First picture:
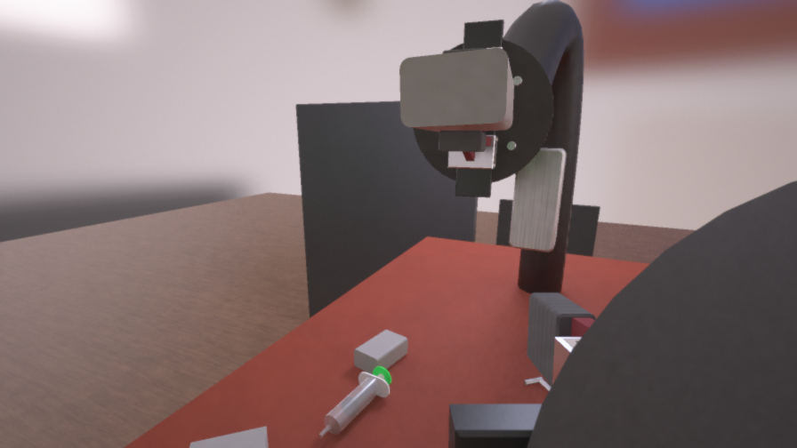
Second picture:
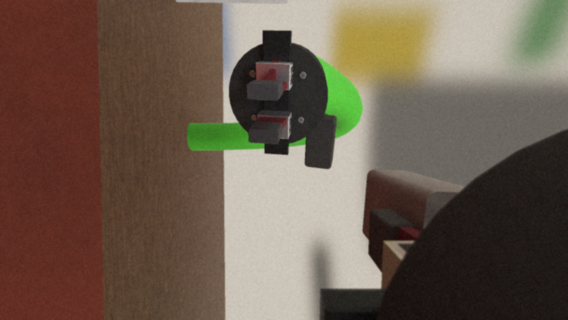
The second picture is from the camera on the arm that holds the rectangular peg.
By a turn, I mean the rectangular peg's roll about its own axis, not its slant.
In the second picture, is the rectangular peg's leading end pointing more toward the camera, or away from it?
away
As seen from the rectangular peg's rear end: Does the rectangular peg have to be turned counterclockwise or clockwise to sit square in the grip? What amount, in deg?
counterclockwise, 3 deg
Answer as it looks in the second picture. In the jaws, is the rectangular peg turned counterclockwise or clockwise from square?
clockwise
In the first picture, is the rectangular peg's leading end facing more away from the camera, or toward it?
toward
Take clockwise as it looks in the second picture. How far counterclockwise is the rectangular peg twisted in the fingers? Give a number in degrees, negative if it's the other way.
-3
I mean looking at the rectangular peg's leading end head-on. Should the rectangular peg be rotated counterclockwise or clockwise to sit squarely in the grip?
clockwise
